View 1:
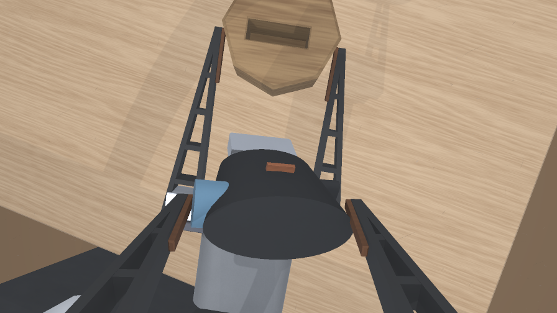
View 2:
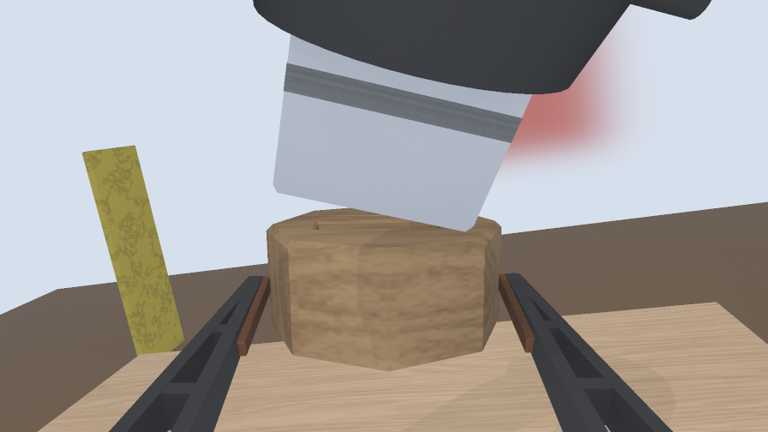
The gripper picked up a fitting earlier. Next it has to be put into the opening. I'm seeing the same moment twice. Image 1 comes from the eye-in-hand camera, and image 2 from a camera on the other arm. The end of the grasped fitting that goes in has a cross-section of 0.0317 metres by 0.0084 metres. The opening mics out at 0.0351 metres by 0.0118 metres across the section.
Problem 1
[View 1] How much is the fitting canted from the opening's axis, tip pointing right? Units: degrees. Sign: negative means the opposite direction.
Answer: -9

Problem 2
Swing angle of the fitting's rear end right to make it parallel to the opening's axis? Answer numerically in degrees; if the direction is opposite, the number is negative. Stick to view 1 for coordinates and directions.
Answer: -9

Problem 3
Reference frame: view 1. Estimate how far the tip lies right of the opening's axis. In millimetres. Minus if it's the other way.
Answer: -10

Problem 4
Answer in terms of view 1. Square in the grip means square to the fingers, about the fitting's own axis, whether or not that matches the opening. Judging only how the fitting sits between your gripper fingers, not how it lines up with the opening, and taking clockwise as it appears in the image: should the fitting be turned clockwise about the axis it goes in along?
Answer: No

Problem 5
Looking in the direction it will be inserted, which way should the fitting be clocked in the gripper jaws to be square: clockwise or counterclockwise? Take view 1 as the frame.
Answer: Counterclockwise

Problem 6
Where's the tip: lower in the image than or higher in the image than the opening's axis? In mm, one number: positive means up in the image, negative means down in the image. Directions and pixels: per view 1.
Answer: -62

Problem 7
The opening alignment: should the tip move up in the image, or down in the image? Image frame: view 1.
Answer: up

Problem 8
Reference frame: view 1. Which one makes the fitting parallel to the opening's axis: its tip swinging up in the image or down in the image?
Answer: down
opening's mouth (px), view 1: (278, 33)
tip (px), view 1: (258, 142)
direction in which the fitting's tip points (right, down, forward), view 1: [-0.17, -0.52, 0.84]
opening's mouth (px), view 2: (378, 224)
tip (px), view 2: (374, 197)
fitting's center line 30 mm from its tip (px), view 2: (425, 14)
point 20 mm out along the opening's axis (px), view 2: (377, 153)
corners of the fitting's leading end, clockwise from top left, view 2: (287, 163), (462, 201), (465, 231), (277, 192)
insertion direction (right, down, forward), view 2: [0.01, 0.98, 0.17]
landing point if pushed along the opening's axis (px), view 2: (376, 294)
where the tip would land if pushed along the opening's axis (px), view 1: (259, 143)

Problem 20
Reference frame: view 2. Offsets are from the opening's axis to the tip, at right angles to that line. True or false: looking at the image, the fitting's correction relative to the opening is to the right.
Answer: True

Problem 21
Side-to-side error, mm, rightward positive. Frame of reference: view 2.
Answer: -1 mm
